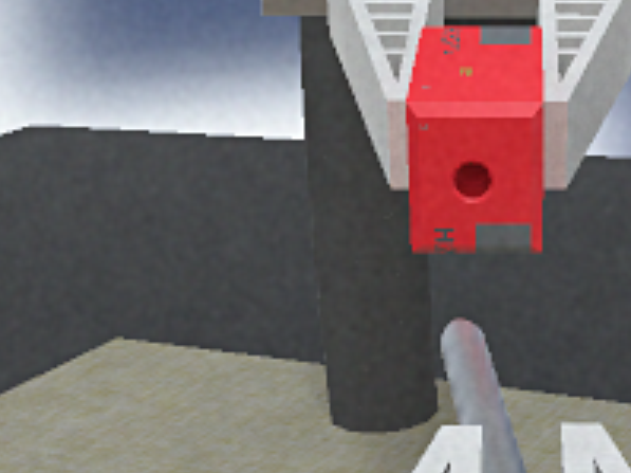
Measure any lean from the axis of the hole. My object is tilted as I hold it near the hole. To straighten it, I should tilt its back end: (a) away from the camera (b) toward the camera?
a
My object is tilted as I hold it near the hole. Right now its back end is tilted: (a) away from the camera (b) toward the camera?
b
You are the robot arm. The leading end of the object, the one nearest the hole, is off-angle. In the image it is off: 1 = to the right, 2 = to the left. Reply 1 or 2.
2
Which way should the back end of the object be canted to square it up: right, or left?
It should be canted left.
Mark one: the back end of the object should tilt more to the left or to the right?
left
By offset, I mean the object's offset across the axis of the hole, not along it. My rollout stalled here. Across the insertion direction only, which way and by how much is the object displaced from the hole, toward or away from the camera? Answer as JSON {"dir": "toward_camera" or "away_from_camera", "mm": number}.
{"dir": "toward_camera", "mm": 1.5}
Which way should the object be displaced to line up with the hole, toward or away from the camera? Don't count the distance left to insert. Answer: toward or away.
away
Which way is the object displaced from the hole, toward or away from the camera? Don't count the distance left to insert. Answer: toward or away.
toward
